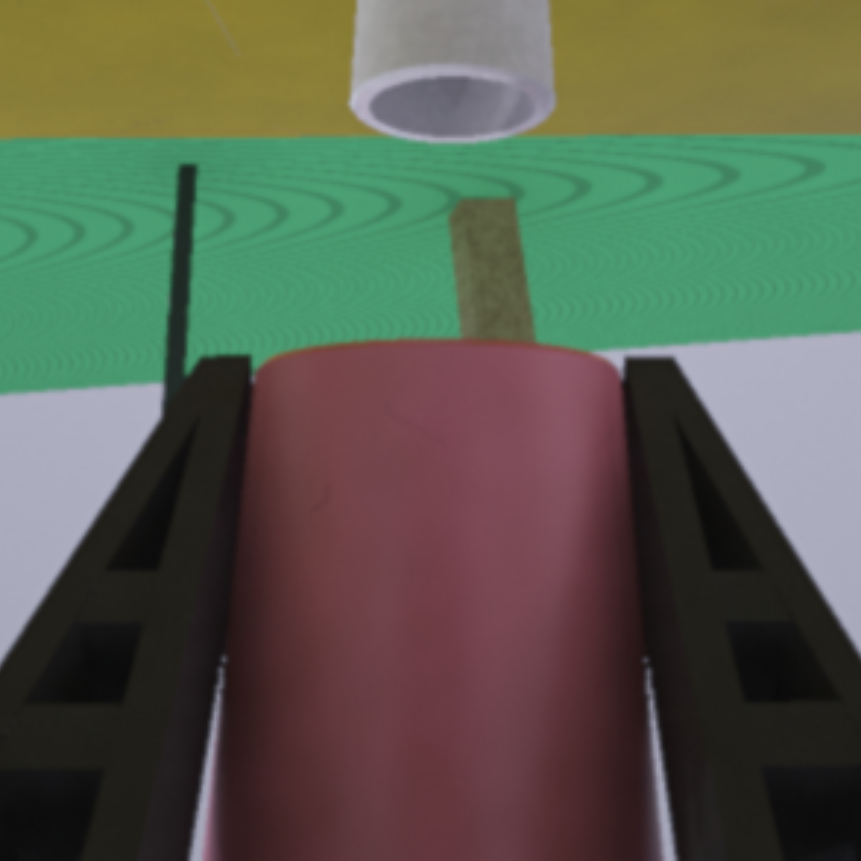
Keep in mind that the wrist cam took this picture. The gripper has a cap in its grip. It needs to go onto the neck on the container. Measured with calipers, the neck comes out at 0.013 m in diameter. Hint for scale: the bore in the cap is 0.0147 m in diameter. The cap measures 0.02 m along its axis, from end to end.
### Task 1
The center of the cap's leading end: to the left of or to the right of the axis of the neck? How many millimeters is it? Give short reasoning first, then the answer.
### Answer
Leading end at [438, 369], neck at [452, 109]
Gap along the axis ≈ 14.5 mm
Pushed straight on, it lands at [440, 109]
Its miss has a component of 12.0 px left
Scale that way ≈ 15.7 px/mm
Offset = 12.0 / 15.7 = 0.8 mm
Answer: 0.8 mm left

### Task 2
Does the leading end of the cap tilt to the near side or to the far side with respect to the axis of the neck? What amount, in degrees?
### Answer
0 degrees
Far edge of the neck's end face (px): [451, 143]
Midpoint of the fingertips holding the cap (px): [437, 396]
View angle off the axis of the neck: 69 degrees
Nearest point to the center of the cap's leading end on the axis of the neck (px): [452, 369]
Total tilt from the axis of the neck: 0 degrees
